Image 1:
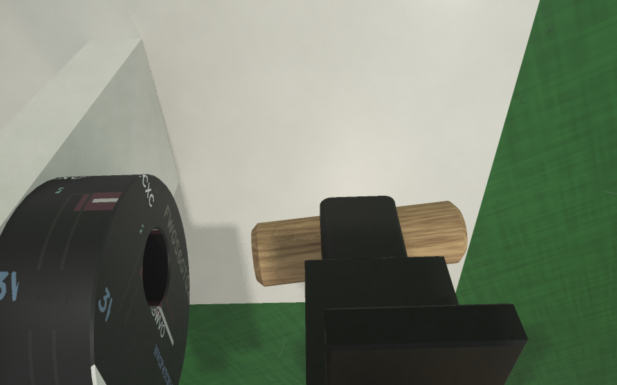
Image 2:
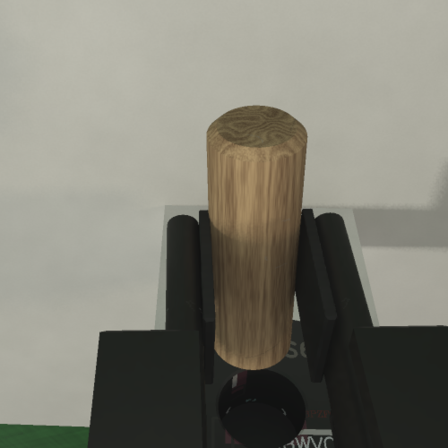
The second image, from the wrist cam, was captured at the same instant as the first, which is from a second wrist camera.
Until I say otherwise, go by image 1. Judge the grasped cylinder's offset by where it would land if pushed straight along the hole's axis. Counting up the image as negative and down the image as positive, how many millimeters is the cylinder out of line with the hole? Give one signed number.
-3.0 mm
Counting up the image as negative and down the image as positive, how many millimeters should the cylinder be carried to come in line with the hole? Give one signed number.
+3.0 mm
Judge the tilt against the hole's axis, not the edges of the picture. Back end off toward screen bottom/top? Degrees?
Toward screen top, 5°
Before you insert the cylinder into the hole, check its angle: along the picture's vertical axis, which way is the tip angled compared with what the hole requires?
Down
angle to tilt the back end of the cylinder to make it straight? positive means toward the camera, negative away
+2°
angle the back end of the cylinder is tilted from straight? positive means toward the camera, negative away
-2°
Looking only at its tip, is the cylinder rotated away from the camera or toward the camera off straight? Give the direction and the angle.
Toward the camera, 2°
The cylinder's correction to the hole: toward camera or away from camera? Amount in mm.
Away from camera, 4.0 mm.
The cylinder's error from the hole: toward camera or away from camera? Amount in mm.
Toward camera, 4.0 mm.
